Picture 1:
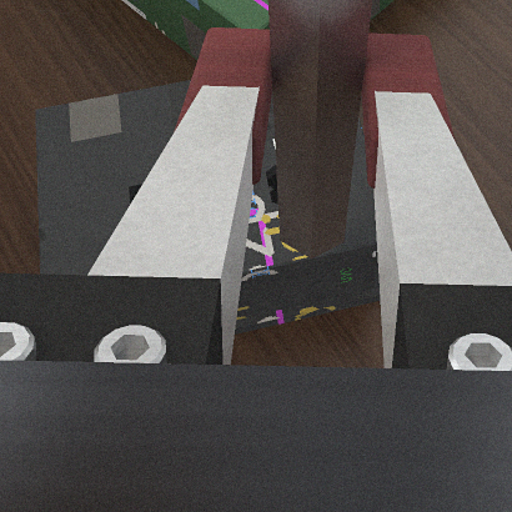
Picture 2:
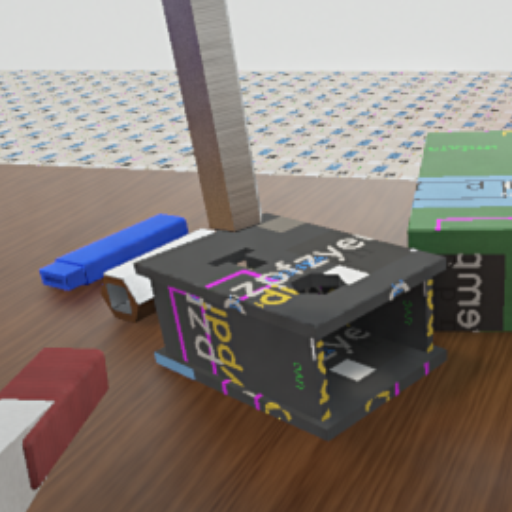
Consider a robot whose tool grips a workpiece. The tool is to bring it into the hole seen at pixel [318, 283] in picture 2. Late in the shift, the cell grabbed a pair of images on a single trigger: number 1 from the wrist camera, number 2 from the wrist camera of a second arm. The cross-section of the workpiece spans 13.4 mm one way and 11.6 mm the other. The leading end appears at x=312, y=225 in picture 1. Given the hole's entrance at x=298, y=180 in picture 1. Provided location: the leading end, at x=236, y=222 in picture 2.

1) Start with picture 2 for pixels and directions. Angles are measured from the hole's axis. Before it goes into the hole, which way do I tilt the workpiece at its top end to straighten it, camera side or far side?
Far side

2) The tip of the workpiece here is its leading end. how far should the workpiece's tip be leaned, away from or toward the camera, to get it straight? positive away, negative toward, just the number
-4°

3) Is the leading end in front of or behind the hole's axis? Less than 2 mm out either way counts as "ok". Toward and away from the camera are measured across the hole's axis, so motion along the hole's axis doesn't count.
In front

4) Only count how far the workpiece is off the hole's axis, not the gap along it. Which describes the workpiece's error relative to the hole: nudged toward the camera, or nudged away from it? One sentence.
It's nudged toward the camera.

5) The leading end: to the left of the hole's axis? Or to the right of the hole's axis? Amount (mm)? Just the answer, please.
17.7 mm left

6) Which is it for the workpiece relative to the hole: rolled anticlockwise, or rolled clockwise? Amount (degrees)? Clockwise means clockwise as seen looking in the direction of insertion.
14 degrees clockwise

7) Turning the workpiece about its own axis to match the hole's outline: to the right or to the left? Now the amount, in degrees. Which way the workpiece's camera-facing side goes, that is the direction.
14 degrees right
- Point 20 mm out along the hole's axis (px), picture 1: x=293, y=132
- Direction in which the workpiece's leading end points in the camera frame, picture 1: [-0.05, 0.54, 0.84]
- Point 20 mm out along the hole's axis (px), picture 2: x=310, y=208
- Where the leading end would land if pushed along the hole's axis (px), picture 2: x=251, y=314
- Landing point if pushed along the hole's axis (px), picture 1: x=316, y=275
